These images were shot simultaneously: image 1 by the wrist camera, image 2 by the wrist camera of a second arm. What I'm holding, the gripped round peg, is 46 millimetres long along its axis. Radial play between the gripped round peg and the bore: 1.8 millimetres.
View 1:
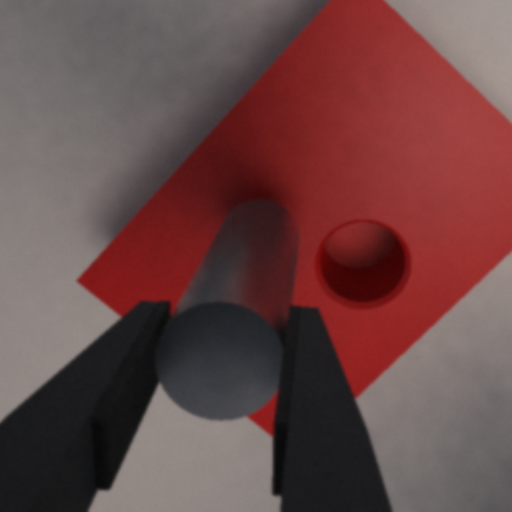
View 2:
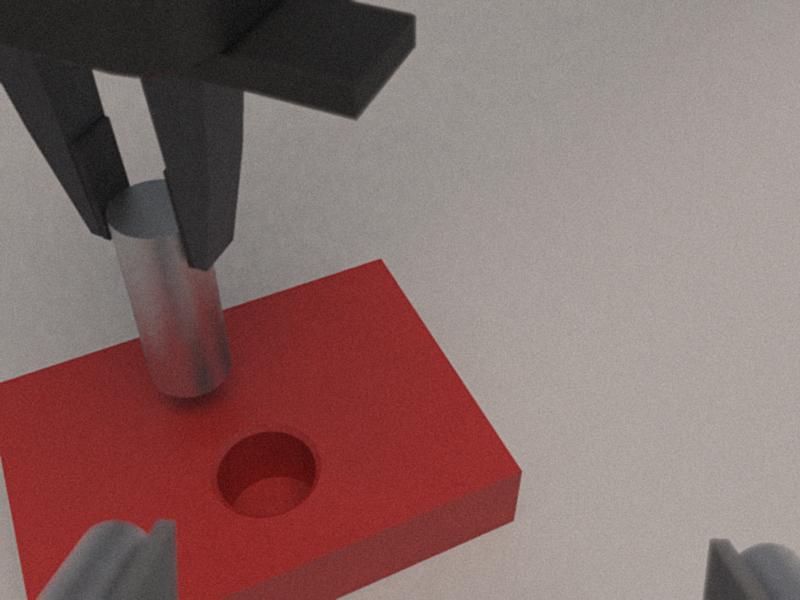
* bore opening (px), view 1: x=363, y=265
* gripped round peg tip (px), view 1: x=260, y=237
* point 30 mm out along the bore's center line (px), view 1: x=372, y=336
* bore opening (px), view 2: x=266, y=468
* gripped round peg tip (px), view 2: x=190, y=366
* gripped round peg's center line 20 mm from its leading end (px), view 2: x=176, y=303
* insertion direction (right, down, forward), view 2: [0.01, 0.69, 0.72]
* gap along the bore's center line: 11 mm
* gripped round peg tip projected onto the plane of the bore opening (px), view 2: x=199, y=395
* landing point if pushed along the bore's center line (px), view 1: x=265, y=219
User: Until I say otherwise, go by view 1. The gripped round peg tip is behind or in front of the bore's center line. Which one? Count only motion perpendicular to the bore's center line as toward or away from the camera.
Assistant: in front
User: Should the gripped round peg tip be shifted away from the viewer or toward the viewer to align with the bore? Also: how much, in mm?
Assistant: away, 10 mm
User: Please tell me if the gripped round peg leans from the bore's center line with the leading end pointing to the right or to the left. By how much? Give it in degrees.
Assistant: 0°
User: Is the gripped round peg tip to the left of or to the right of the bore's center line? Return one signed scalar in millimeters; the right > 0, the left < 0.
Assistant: -25
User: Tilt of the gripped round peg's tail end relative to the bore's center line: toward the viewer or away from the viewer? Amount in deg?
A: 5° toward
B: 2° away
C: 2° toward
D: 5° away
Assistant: C
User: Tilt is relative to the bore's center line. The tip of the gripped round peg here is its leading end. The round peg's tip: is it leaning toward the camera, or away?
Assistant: away
